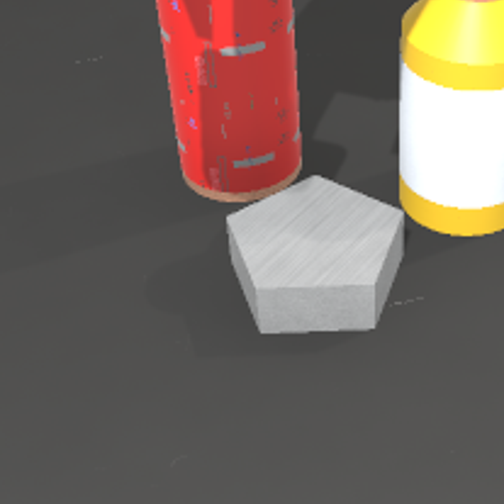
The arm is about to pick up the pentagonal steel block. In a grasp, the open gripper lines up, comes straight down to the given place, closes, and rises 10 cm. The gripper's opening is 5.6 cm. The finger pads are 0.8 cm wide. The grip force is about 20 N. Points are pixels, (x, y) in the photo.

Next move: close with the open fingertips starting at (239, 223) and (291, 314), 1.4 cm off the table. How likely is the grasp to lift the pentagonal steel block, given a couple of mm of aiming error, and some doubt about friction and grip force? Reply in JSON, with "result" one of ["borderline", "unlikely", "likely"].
{"result": "borderline"}
